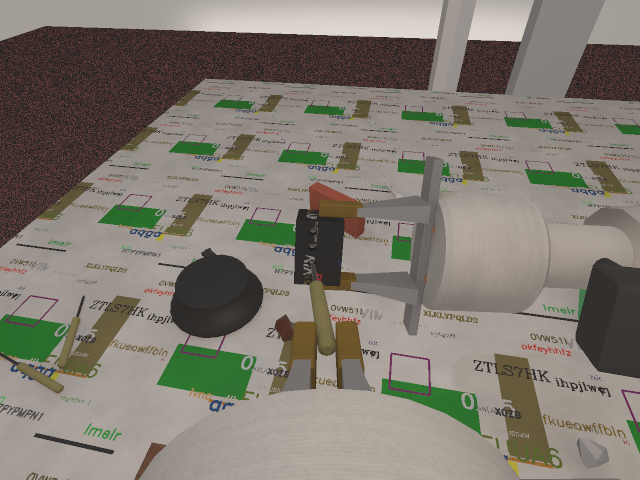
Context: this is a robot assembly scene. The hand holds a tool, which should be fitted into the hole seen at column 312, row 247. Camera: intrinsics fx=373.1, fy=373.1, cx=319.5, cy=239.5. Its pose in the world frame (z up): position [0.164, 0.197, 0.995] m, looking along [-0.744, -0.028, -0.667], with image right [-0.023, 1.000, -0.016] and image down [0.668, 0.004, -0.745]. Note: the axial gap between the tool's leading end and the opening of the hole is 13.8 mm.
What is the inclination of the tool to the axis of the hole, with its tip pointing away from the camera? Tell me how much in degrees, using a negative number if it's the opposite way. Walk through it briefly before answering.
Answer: Tip at [312, 262]
50 mm back along its center line: [319, 303]
If it were straight, that would be at [309, 303]
The difference has a component of 0.9 px nearer to the camera
At about 1.96 px/mm, that's 0.9 / 1.96 = 0.5 mm
Its back end leans asin(0.5 / 50) = 1° that way, so its tip points further from the camera
So: 1

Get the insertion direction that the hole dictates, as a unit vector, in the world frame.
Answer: [-0.92, -0.02, -0.40]

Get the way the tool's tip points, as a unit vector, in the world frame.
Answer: [-0.91, -0.11, -0.40]

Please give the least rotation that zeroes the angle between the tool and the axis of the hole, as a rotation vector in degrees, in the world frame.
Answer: [2, 0, -5]

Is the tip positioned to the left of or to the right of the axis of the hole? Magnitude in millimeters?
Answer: 0.7 mm right

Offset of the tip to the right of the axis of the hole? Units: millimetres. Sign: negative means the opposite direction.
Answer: 0.7

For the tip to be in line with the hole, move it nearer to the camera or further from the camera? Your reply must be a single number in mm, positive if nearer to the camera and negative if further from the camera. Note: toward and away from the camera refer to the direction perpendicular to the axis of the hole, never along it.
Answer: 4.5

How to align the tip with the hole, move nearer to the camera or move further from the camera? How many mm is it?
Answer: 4.5 mm nearer

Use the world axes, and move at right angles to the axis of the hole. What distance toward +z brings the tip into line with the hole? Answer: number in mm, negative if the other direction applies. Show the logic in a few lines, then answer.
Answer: Move to the right ≈ -0.7 mm, along [0.02, 1.00, -0.09]
Move further from the camera ≈ -4.5 mm, along [0.40, -0.08, -0.91]
z: -0.7 × -0.09 + -4.5 × -0.91 = 4.2 mm
So: 4.2

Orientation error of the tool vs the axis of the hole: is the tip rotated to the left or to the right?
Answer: left

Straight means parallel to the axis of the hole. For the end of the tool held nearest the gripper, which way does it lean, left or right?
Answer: right
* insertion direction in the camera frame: [0.01, -0.32, 0.95]
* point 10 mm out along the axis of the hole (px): [311, 253]
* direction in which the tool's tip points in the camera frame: [-0.09, -0.31, 0.95]
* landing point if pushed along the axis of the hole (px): [312, 254]
